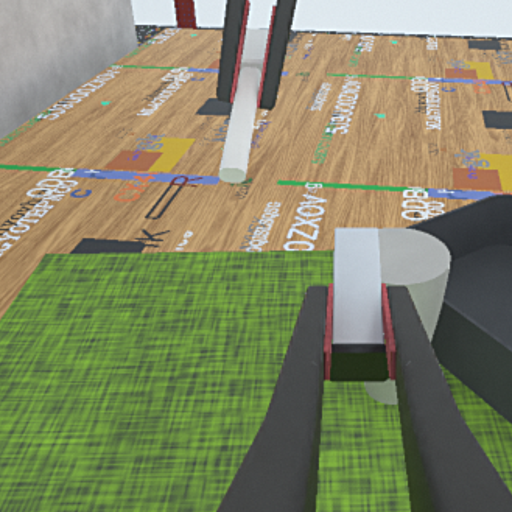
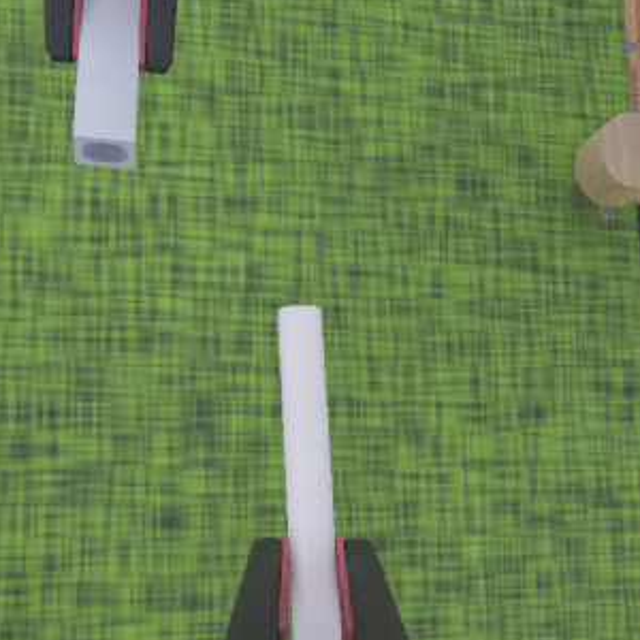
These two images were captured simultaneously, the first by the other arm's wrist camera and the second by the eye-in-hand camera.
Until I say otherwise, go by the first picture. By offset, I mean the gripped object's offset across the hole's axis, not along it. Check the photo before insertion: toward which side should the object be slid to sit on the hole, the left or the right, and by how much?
The right, 33.0 mm
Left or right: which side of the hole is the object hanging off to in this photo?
left
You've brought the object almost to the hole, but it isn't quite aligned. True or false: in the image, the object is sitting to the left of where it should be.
True
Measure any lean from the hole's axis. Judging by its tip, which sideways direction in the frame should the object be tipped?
Left
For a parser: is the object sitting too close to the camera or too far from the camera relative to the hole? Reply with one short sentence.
It is too far from the camera.
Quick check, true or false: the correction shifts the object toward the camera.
True
